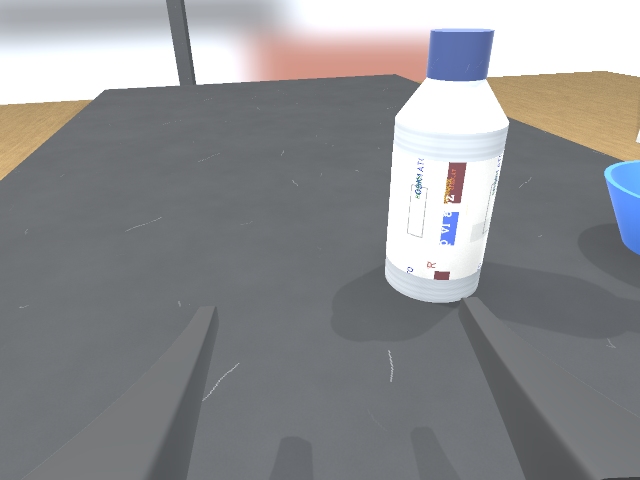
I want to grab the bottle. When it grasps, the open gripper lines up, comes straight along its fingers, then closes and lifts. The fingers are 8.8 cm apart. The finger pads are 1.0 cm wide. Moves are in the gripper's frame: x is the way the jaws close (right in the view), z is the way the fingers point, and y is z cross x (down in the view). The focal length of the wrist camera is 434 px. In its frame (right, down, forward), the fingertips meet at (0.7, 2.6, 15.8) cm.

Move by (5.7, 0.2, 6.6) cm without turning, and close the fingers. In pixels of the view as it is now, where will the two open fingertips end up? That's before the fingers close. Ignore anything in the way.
(355, 229) and (528, 224)

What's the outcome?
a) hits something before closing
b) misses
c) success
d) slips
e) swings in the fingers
d
